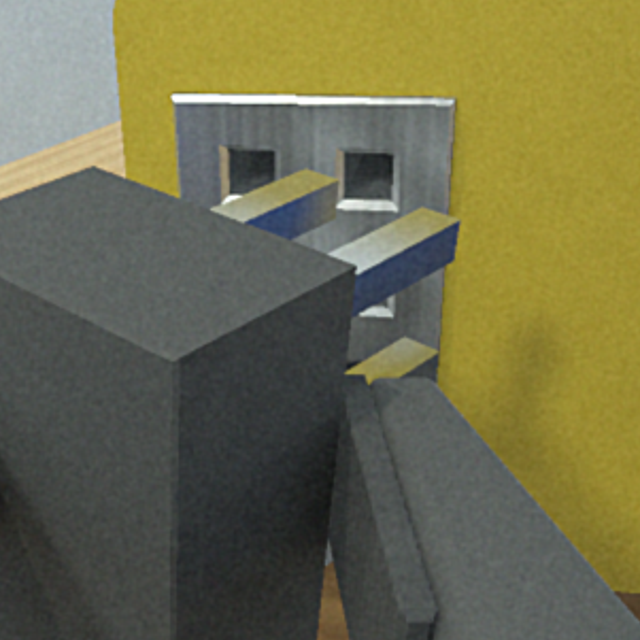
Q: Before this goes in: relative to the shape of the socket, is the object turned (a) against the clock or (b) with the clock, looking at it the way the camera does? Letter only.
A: b
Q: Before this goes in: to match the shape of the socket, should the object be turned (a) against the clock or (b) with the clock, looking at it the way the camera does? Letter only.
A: a
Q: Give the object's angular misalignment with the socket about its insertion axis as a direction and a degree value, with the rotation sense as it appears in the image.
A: clockwise 5 deg
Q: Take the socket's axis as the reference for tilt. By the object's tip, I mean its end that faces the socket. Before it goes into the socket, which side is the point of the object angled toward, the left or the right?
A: It's angled toward the right.
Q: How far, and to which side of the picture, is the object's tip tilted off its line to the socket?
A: 27° to the right
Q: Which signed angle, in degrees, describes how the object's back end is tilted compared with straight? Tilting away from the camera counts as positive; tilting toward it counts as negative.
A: +8°
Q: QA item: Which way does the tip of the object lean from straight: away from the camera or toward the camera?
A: The tip leans 8° toward the camera.
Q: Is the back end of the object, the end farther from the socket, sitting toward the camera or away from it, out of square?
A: Away from it
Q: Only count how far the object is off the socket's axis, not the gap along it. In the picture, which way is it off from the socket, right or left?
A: right
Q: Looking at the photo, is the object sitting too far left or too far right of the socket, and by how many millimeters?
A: Too far right, 6.9 mm
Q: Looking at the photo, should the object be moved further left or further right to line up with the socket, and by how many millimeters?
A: Further left, 6.9 mm
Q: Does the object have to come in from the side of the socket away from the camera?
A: No
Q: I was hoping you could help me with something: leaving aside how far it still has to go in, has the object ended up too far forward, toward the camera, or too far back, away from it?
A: forward
